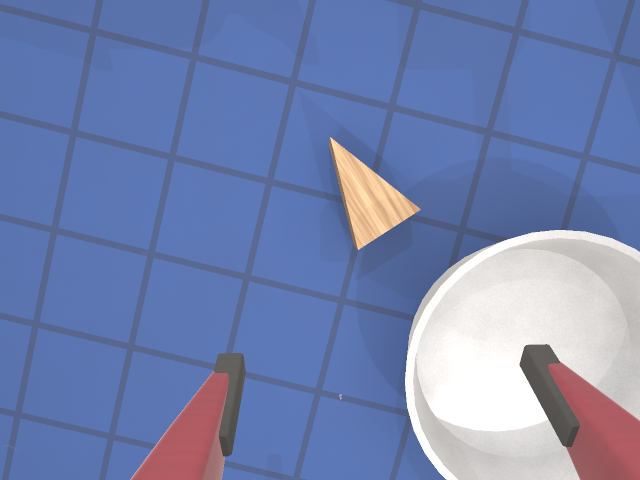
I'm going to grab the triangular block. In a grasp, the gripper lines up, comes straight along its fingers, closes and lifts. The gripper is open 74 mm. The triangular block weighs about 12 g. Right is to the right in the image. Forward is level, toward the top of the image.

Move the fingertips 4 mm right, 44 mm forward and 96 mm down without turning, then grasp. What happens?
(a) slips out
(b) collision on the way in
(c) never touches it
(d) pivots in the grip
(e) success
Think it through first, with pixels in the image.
Open fingertips: (285, 199) and (442, 195)
Their height above the table: 9 mm
Way in: clear.
The fingers overlap it by 18 mm from their tips.
Width at the pads: 32 mm
Once gripped, the pads press on it about 5° from head-on.
Weight: about 12 g
Center of mass: (366, 199)
The pads can hold that.
Answer: e

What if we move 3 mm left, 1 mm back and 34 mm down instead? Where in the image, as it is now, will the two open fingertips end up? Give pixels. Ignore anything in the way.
(252, 329) and (467, 323)

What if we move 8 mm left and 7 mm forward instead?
(213, 338) and (491, 330)

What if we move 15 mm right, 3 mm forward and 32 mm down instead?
(305, 319) and (524, 312)

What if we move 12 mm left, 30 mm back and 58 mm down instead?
(240, 384) and (424, 379)

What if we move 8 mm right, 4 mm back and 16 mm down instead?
(280, 354) and (523, 347)

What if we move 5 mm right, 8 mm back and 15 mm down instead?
(271, 368) and (514, 361)
